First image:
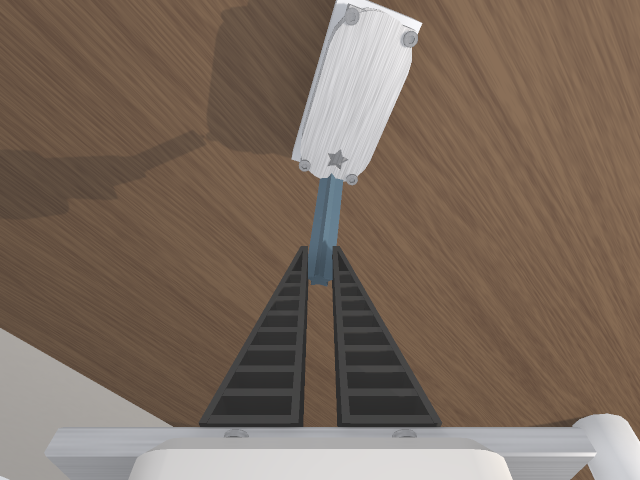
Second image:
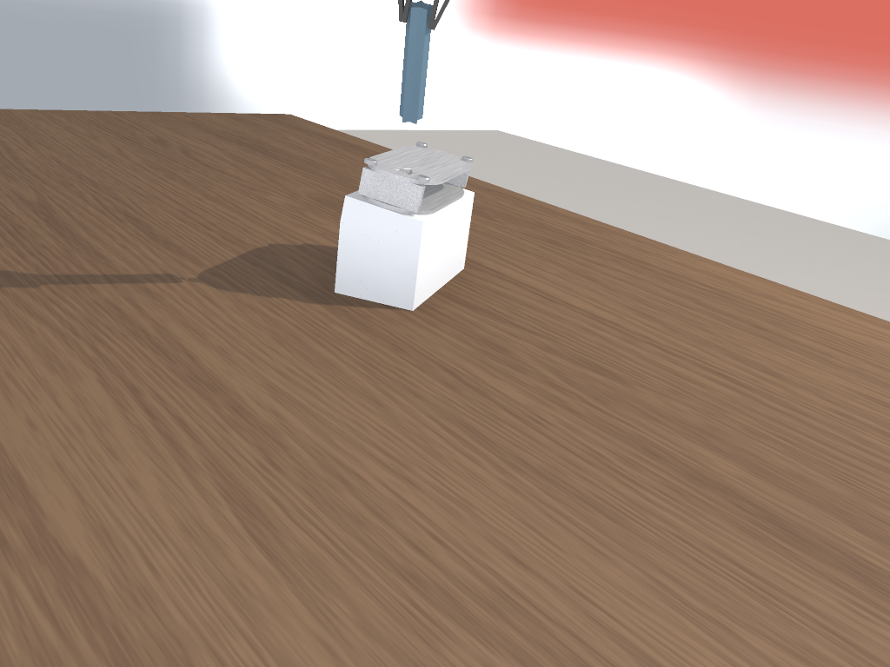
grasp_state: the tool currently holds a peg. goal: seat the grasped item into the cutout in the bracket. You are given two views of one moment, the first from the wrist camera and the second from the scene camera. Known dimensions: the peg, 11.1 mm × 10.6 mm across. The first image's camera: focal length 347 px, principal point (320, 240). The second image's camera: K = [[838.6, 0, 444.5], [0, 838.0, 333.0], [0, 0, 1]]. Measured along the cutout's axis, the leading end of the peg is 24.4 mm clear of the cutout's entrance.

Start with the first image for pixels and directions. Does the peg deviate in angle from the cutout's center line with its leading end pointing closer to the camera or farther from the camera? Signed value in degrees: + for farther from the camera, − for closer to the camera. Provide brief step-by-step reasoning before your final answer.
If it were straight, the peg would be seen about 28° from end-on
It's seen about 46° from end-on
Its tail end leans 46 - 28 = 18° farther from the camera, so its leading end points closer to the camera
So: -18
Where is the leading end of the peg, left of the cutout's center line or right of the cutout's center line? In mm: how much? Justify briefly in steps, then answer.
Leading end at (331, 181), cutout at (336, 159)
Gap along the axis ≈ 24.4 mm
Pushed straight in, it lands at (330, 160)
Its miss has a component of 6.4 px left
Scale that way ≈ 1.87 px/mm
Offset = 6.4 / 1.87 = 3.4 mm
So: 3.4 mm left
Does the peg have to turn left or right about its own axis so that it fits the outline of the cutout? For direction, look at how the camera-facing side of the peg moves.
Right
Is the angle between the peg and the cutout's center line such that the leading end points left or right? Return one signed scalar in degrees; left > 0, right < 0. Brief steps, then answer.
Leading end at (331, 181)
50 mm back along its center line: (319, 272)
If it were straight, that would be at (335, 245)
The difference has a component of 18.3 px left
At about 2.61 px/mm, that's 18.3 / 2.61 = 7.0 mm
Its tail end leans asin(7.0 / 50) = 8° that way, so its leading end points right
So: -8
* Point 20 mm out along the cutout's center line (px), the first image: (338, 177)
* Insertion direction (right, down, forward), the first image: [0.00, -0.60, 0.80]
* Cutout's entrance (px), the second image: (406, 170)
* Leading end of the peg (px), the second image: (410, 119)
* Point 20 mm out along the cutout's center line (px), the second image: (415, 129)
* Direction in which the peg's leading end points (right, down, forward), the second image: [-0.11, 0.74, 0.67]
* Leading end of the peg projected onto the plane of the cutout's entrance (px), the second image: (399, 169)
